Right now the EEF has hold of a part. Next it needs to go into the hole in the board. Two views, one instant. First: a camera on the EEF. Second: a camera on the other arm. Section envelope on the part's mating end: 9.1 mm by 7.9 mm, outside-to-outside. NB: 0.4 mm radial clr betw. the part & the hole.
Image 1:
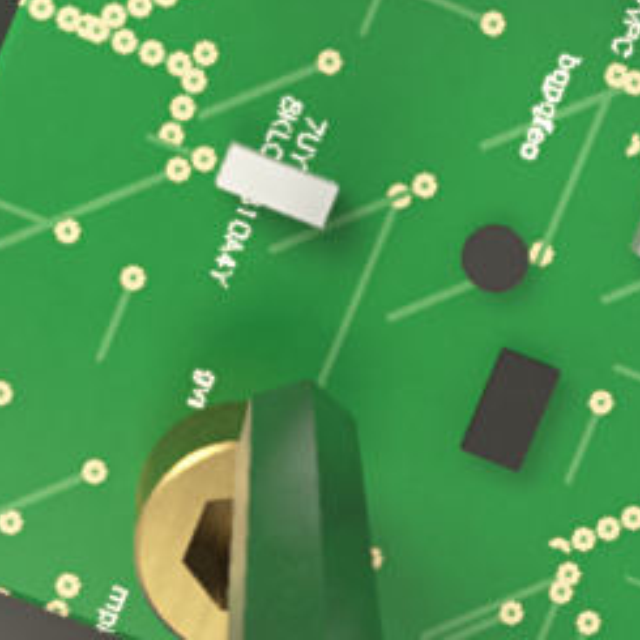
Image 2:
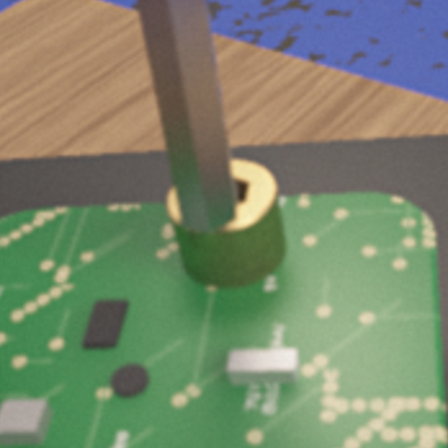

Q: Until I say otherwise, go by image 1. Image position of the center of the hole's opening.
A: (246, 551)

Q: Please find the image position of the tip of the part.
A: (296, 433)

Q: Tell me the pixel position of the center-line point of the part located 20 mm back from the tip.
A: (299, 538)

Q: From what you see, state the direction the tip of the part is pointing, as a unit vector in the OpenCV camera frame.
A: [-0.01, -0.12, 0.99]

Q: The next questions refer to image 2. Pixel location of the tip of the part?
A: (210, 217)

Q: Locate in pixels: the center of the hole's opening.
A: (221, 193)

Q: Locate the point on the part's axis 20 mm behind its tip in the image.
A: (187, 87)

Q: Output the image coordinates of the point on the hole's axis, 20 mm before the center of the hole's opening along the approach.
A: (195, 77)

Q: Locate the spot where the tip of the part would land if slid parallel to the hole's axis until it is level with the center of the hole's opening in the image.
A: (216, 240)

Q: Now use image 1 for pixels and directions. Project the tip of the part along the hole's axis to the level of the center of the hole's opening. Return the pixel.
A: (292, 418)

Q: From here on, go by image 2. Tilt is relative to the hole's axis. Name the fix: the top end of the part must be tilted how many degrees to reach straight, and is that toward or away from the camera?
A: 3.6 degrees toward the camera

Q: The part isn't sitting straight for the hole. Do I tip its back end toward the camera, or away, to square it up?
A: Toward

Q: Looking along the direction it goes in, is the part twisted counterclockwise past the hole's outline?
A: Yes.

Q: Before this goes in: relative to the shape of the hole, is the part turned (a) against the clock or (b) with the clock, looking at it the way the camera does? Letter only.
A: a

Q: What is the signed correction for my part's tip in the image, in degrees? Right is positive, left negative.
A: 3.0°

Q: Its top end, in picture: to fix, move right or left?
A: left

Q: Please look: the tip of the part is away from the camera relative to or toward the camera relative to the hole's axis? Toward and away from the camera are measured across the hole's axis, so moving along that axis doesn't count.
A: Toward

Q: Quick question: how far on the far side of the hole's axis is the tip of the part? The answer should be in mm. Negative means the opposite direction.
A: -10.5
